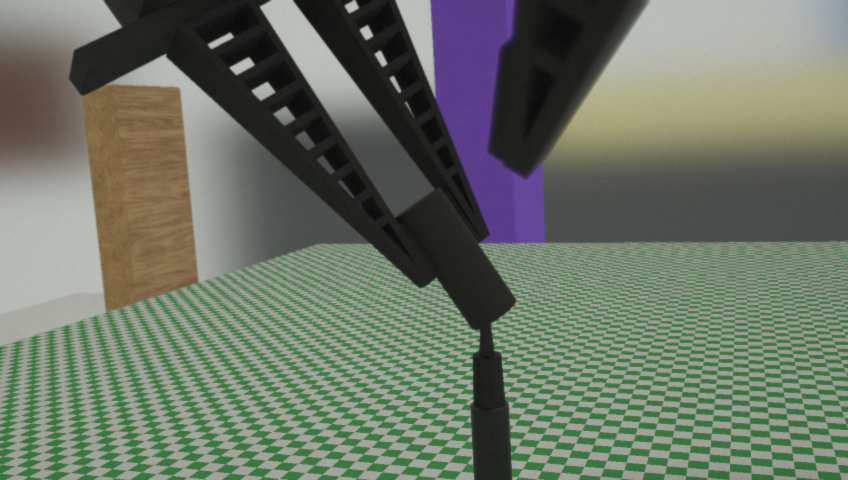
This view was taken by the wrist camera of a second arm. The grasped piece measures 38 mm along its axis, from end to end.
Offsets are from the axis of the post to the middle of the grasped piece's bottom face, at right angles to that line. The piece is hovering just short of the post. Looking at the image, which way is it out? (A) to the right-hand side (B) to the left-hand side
A
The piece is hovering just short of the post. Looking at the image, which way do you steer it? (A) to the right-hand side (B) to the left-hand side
B
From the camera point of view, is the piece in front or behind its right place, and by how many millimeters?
In front, 33.2 mm
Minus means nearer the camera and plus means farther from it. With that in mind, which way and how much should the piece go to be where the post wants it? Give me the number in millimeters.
+33.2 mm
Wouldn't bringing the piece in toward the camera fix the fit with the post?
No
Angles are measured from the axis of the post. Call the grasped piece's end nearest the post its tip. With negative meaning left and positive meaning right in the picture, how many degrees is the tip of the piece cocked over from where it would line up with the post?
31.3°
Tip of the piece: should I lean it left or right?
Left.
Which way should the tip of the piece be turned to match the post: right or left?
Left
